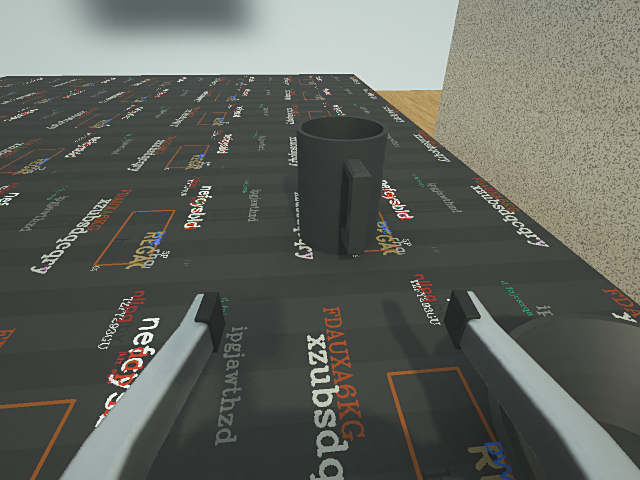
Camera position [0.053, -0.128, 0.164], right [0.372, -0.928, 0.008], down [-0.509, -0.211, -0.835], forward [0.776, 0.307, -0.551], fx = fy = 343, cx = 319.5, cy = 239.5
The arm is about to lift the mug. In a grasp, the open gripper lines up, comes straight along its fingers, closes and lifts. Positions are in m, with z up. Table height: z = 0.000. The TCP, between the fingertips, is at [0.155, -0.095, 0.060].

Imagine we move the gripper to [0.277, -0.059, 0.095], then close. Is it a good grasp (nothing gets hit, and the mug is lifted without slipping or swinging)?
No.

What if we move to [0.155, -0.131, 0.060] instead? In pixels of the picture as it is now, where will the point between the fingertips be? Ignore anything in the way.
[422, 331]

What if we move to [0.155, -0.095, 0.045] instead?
[334, 331]

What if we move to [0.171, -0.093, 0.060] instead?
[343, 282]

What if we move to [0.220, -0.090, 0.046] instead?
[363, 249]
